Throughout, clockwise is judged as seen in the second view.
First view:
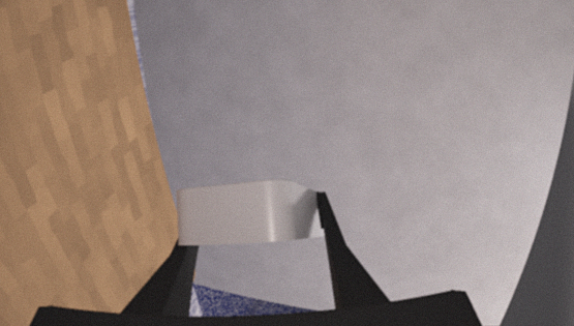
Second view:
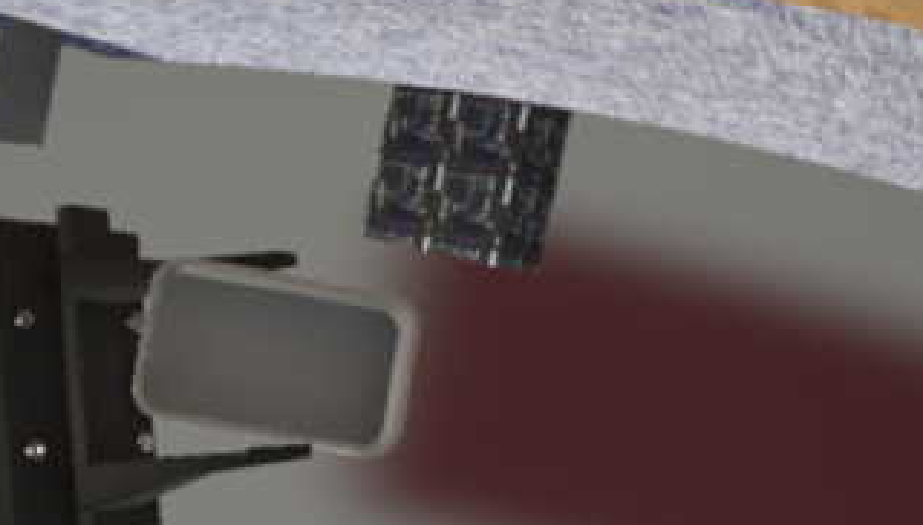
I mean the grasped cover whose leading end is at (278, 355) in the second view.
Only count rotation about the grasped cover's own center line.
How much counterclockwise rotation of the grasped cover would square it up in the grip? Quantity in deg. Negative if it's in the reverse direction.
14
